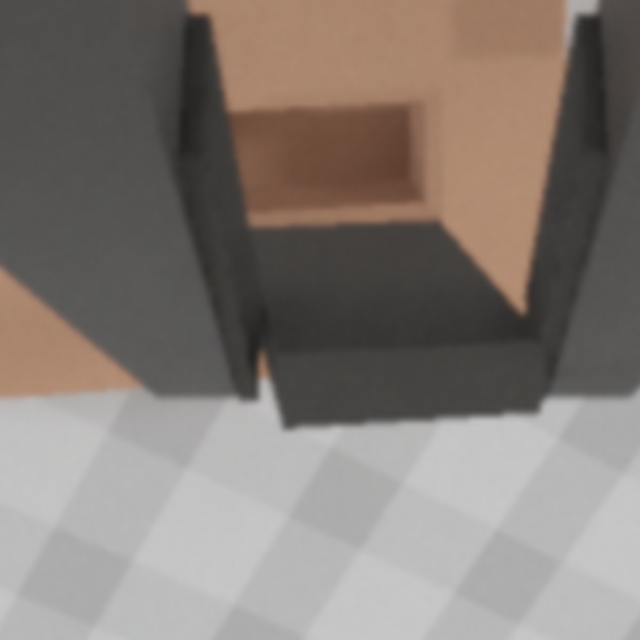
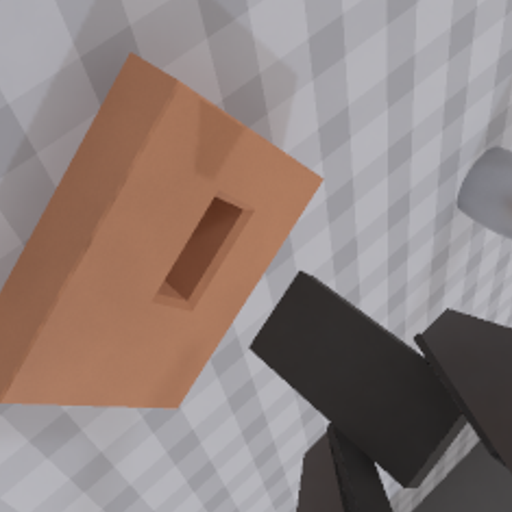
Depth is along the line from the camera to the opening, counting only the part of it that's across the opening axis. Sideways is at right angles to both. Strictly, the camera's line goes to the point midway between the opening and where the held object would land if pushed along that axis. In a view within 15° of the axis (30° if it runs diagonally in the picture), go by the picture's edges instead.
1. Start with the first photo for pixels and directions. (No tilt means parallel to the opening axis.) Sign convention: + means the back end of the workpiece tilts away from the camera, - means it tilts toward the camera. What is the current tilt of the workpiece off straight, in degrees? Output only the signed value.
-3

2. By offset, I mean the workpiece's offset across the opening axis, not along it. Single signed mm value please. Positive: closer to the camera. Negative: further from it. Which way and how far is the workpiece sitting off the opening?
-4.0

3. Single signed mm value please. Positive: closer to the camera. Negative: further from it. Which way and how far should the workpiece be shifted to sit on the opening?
4.0

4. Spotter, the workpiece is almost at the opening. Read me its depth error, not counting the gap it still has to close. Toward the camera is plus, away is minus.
-4.0 mm

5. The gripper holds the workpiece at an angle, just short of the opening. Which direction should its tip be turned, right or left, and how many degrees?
Right, 2 degrees

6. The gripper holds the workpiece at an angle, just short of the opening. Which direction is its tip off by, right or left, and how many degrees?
Left, 2 degrees
